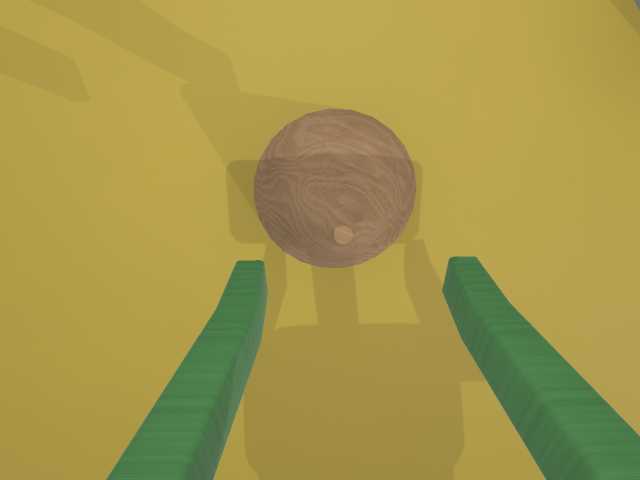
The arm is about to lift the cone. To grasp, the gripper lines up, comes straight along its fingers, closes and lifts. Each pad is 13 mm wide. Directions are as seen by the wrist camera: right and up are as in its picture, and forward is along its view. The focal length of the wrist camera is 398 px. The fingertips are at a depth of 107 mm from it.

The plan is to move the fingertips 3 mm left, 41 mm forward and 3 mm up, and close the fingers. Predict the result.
It slips out as the fingers close.

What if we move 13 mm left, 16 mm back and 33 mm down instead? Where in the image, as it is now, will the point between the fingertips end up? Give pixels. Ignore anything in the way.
[304, 430]
